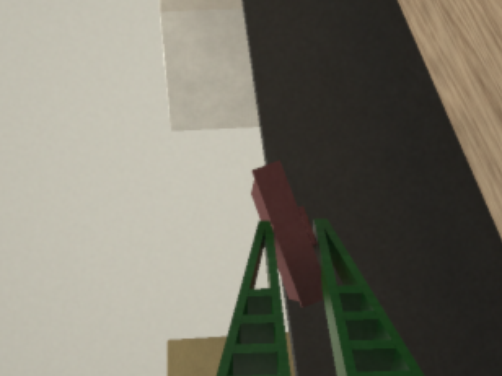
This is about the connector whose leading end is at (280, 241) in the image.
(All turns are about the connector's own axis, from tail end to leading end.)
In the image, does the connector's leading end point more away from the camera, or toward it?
Away
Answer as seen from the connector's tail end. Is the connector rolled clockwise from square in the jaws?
No
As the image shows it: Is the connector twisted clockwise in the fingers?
No
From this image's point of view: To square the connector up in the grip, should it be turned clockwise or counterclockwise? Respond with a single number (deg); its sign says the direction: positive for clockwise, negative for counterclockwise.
17
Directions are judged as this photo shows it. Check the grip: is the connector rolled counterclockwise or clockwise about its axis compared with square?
Counterclockwise
